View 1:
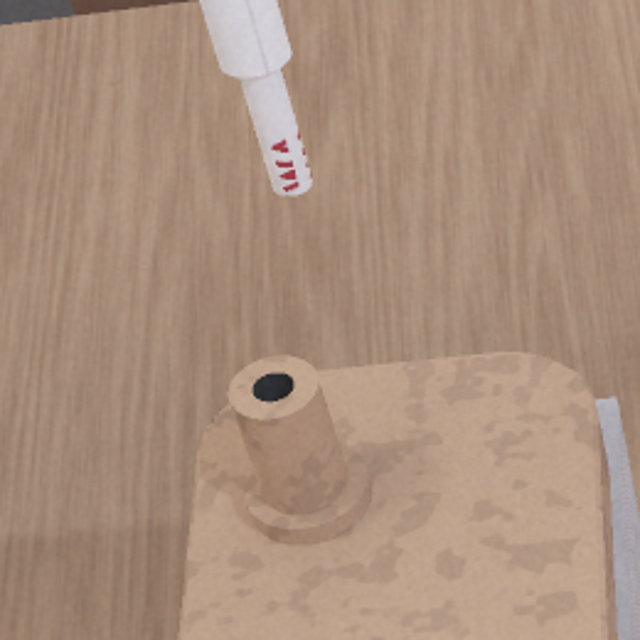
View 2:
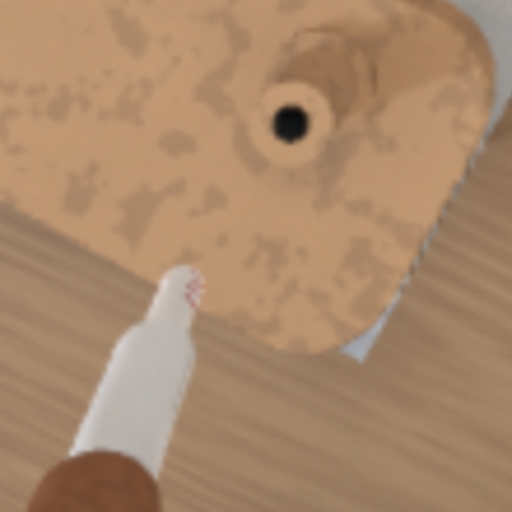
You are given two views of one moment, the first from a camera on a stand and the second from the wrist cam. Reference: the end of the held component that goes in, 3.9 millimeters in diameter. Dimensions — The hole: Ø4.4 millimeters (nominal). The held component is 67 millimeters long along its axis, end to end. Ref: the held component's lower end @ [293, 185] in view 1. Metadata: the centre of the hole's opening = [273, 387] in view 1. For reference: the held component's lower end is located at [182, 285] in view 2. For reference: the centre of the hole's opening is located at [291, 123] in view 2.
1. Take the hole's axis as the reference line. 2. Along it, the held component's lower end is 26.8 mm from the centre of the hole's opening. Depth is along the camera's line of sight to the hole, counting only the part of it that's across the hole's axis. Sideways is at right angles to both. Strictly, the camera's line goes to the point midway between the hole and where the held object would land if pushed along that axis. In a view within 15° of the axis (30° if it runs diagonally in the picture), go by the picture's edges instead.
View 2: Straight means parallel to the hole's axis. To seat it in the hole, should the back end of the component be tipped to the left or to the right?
left
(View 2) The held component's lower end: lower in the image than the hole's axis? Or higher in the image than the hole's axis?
Lower
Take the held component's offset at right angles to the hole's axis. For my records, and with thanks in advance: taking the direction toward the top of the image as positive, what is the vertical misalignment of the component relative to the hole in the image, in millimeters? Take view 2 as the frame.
-7 mm
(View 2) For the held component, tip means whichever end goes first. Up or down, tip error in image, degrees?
Up 2°
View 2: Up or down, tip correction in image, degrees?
Down 2°
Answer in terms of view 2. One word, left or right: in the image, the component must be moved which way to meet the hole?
right
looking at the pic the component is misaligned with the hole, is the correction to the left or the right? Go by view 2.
to the right
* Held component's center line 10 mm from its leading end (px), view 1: [267, 96]
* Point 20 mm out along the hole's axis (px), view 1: [225, 245]
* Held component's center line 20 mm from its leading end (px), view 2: [140, 393]
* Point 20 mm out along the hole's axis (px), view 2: [246, 184]
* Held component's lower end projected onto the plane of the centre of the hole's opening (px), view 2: [252, 187]
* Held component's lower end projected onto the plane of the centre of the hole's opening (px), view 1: [352, 380]
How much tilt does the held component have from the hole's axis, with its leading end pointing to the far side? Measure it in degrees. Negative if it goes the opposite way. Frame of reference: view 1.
-8
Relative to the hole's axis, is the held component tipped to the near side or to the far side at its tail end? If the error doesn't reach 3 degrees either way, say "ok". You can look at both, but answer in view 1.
Far side
